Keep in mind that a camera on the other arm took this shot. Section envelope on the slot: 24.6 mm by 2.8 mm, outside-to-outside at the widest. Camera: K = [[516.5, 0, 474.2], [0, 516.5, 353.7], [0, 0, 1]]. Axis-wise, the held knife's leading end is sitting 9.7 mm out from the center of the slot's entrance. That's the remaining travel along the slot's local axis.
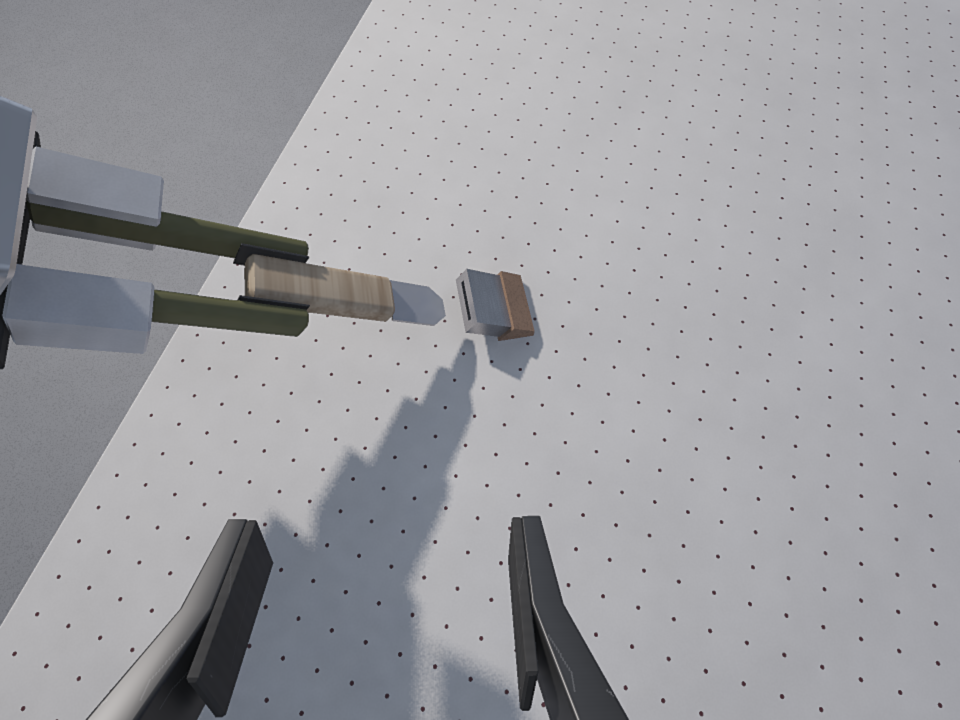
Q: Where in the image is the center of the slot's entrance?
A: (466, 300)
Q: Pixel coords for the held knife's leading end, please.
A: (443, 307)
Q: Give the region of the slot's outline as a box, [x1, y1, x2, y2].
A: [461, 279, 471, 321]
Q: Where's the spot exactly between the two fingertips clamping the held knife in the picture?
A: (303, 289)
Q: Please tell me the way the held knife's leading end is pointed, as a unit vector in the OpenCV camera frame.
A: [0.82, 0.07, 0.57]
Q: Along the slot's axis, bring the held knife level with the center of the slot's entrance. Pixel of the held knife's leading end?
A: (458, 310)
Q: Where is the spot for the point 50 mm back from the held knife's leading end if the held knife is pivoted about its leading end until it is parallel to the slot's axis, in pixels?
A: (356, 294)
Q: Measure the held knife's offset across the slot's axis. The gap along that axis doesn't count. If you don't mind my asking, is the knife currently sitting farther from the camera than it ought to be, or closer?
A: farther
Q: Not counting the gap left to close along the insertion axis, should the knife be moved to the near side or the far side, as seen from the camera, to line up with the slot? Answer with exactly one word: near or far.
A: near
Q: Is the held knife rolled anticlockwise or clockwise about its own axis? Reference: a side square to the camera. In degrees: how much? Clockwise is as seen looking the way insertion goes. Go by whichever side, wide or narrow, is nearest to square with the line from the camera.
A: anticlockwise, 33°
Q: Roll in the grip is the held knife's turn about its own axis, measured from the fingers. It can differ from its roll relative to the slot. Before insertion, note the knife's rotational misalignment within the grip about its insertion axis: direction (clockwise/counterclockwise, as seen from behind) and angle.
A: Counterclockwise, 8°
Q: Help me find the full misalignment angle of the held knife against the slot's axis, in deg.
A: 1°
